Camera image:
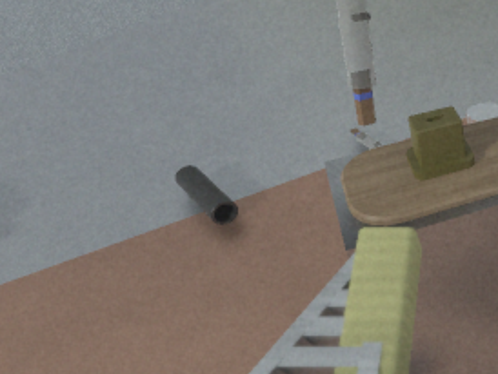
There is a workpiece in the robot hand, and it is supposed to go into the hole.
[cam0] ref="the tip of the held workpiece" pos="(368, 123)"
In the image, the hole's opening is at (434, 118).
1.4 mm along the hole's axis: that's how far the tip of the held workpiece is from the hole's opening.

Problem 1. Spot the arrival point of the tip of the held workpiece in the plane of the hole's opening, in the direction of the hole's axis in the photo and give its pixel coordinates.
(369, 128)

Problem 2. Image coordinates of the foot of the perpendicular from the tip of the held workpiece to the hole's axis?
(433, 113)

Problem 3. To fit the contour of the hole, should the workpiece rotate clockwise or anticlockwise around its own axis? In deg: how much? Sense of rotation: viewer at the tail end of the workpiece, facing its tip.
Can't tell exactly from this view: somewhere between 24° clockwise and 18° anticlockwise. I'd look again from closer, or from another side.

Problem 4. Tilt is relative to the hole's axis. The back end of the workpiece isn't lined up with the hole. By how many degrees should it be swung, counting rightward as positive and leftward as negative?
-4°

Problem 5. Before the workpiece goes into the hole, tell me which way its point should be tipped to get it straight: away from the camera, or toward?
Away

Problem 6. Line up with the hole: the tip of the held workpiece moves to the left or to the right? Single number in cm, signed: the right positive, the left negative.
1.57

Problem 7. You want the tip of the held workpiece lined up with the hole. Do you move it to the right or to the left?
right
